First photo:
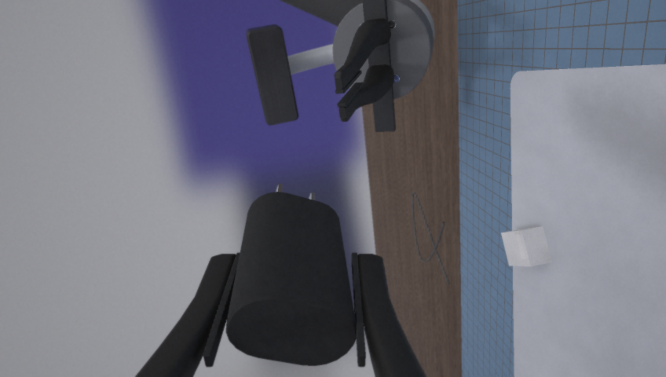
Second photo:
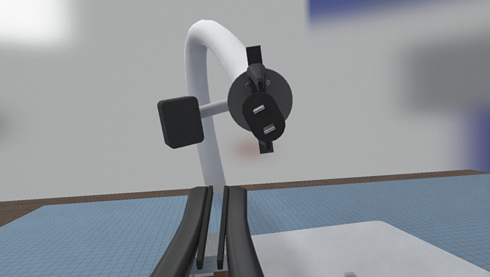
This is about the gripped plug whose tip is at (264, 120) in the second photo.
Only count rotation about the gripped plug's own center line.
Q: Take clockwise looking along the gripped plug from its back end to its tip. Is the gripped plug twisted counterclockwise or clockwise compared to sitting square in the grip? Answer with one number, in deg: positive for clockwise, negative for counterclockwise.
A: 20
